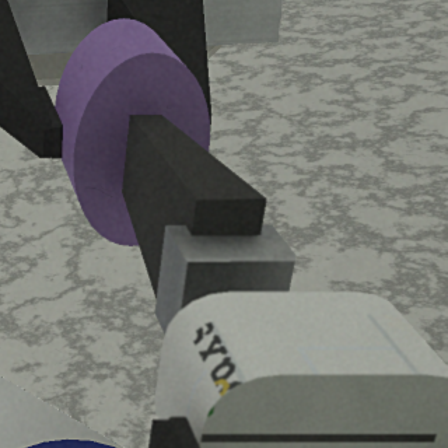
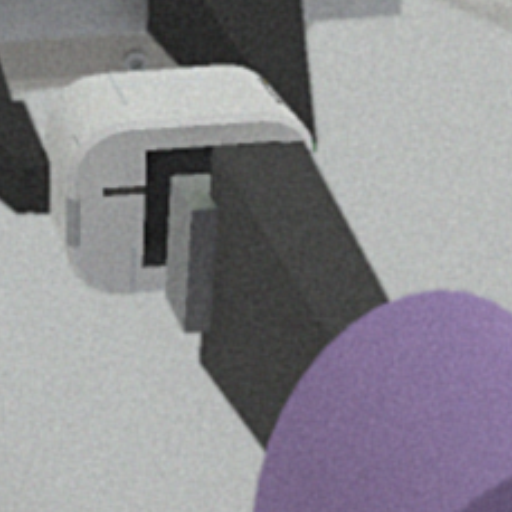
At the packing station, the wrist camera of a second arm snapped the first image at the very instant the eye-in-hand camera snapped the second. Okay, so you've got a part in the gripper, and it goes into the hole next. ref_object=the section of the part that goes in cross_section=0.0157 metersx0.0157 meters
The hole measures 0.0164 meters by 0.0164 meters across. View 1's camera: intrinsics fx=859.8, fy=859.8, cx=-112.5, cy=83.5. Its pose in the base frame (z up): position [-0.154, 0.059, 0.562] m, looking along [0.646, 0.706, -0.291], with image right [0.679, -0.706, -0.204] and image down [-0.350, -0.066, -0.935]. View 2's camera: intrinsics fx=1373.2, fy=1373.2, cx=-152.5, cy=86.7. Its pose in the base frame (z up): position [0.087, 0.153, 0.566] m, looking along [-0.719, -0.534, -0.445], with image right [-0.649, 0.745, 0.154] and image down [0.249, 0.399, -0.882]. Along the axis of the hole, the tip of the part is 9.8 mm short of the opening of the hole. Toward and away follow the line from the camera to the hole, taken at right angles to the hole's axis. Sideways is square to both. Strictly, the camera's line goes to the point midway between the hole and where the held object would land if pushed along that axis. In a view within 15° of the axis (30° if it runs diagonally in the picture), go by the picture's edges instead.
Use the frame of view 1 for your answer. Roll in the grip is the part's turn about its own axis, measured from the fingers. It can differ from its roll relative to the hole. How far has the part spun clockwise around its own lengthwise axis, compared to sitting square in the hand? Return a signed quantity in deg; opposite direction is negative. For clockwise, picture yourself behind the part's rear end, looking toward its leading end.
-2.5
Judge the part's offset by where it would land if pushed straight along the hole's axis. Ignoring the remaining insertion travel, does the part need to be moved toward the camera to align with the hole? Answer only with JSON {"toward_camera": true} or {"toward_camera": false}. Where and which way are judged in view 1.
{"toward_camera": false}
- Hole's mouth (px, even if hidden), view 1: (257, 363)
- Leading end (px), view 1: (233, 305)
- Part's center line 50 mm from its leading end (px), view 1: (138, 149)
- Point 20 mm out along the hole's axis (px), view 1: (206, 275)
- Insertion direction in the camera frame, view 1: [0.00, 0.37, -0.93]
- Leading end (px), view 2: (233, 229)
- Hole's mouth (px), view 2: (209, 205)
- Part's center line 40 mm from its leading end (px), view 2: (368, 443)
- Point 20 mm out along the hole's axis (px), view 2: (262, 289)
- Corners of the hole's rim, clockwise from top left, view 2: (145, 149), (280, 140), (271, 258), (142, 267)
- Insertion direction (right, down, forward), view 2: [-0.04, -0.38, 0.92]
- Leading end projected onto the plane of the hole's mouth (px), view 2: (209, 191)
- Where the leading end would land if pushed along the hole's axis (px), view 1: (261, 351)
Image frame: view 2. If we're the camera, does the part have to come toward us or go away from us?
away from us
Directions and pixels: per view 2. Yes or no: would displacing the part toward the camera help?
No
